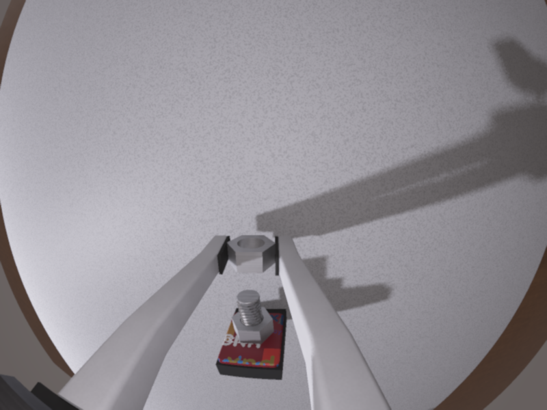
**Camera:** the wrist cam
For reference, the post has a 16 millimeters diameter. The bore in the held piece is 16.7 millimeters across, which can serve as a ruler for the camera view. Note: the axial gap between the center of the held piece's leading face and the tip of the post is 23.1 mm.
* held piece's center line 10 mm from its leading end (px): (251, 248)
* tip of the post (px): (247, 295)
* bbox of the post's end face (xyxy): [236, 289, 258, 302]
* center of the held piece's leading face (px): (251, 262)
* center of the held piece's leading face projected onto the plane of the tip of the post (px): (255, 292)
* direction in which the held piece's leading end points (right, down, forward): [0.00, 0.97, 0.24]
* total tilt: 4 degrees
